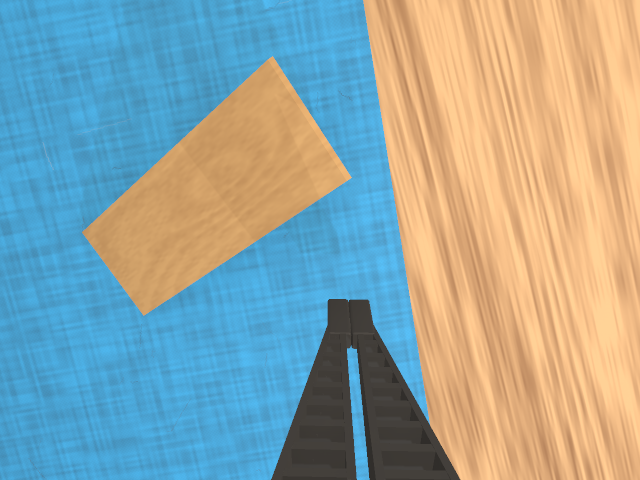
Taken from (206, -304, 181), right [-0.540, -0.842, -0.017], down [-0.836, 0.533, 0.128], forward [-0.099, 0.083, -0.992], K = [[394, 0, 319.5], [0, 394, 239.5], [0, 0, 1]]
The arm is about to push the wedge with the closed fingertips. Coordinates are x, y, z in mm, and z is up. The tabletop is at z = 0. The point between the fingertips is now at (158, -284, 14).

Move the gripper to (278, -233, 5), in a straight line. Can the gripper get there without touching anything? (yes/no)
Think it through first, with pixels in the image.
Path of the gripper's tip: (348, 306) to (103, 135)
Height above the table: 14 mm to 5 mm
After 42 mm, a finger hits the wedge at (249, 244).
Answer: no
